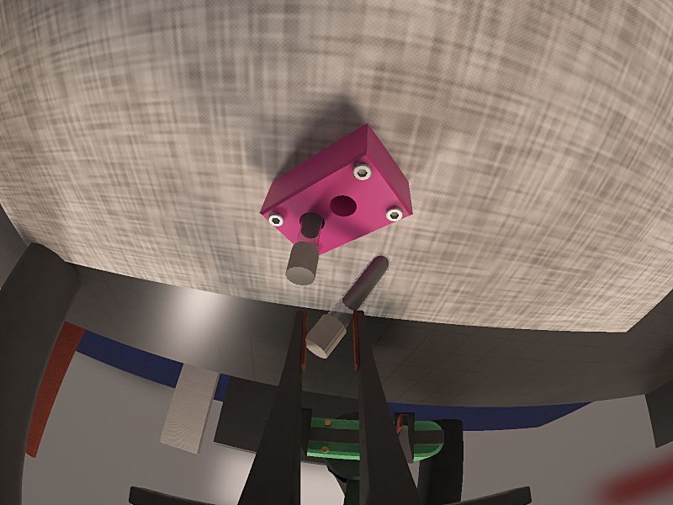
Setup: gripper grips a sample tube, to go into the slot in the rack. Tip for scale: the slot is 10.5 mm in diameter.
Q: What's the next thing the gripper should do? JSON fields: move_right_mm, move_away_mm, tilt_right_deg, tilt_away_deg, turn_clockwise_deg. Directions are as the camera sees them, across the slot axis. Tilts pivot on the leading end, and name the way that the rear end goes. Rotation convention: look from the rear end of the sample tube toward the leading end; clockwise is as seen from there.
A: {"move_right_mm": -17.9, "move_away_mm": -23.6, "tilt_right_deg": 29, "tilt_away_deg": 0, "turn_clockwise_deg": 0}
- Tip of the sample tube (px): x=385, y=257
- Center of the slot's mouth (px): x=343, y=206
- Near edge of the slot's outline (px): x=342, y=195
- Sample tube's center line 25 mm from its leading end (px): x=354, y=298
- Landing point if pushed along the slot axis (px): x=385, y=250
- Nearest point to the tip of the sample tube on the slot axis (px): x=342, y=212
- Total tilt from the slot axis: 29 degrees
